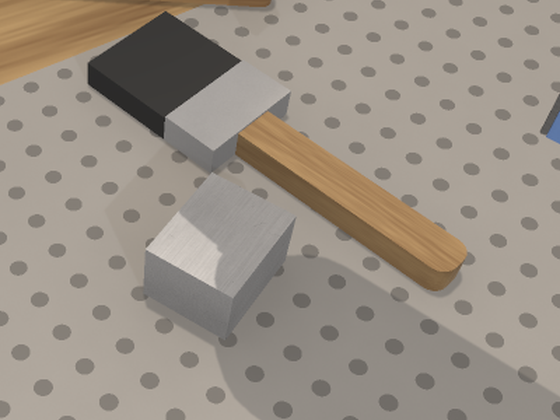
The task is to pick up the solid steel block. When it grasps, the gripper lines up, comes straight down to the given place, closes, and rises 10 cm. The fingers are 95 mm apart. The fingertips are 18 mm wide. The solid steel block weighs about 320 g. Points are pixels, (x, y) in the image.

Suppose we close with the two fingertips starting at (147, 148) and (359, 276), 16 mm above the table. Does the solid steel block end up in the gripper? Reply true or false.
true
